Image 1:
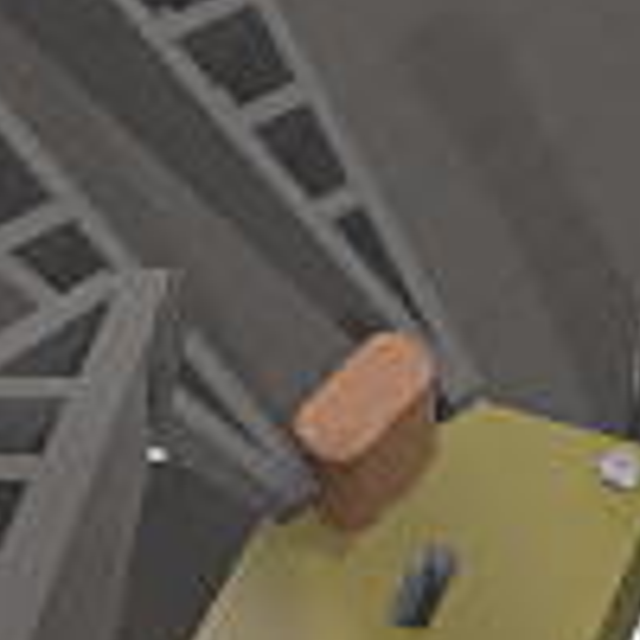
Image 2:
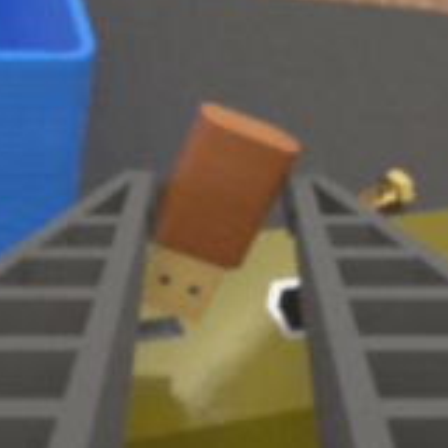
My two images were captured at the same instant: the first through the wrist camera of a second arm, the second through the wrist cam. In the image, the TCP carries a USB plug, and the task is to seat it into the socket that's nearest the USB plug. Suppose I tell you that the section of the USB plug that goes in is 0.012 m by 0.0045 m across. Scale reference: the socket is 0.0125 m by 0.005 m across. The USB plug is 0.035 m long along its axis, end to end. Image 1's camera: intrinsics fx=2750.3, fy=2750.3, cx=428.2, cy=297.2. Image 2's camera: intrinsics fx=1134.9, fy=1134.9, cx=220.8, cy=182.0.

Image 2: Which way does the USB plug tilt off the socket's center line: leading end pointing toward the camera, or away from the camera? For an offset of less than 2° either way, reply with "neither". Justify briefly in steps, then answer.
If it were straight, the USB plug would be seen about 48° from end-on
It's seen about 62° from end-on
Its tail end leans 62 - 48 = 14° away from the camera, so its leading end points toward the camera
Answer: Toward
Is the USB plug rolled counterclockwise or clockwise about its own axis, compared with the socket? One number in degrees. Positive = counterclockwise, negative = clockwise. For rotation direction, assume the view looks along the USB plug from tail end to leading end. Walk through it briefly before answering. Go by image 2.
Across its leading end, its midline runs from (132, 294) to (198, 316)
Matched to the socket, that would run from (135, 302) to (195, 309)
So it's rolled about 21° clockwise
Answer: -21
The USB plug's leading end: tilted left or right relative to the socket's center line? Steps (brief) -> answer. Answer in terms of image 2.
Leading end at (165, 305)
30 mm back along its center line: (237, 155)
If it were straight, that would be at (194, 163)
The difference has a component of 41.8 px right
At about 6.37 px/mm, that's 41.8 / 6.37 = 6.6 mm
Its tail end leans asin(6.6 / 30) = 13° that way, so its leading end points left
Answer: Left
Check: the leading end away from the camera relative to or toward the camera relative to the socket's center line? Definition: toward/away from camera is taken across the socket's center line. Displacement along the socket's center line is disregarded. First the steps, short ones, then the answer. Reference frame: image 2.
Image 2: leading end at (165, 305), socket at (148, 330)
Image 1: leading end at (379, 513), socket at (423, 587)
Let g be the gap along the axis, d the offset away from image 2's camera, and s the offset to the right in image 2
s ≈ 2.2 mm
In image 2 it looks 4.5 mm out along the axis: 0.72 g + 0.69 d - 0.01 s = 4.5
In image 1 it looks 9.1 mm out along the axis: 0.62 g - 0.6 d - 0.5 s = 9.1
Solving: g = 11.3 mm, d = -5.3 mm
Answer: Toward
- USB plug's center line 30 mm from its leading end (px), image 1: (366, 414)
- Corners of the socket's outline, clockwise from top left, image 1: (423, 544), (461, 555), (424, 630), (386, 618)
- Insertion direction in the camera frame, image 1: [0.02, 0.70, 0.71]
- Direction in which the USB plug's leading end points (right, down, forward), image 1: [0.03, 0.44, 0.90]
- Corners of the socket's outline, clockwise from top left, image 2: (110, 325), (175, 315), (185, 334), (118, 345)
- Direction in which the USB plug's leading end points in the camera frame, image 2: [-0.40, 0.84, 0.36]
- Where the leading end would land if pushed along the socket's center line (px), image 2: (156, 353)
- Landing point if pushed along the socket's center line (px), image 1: (382, 572)
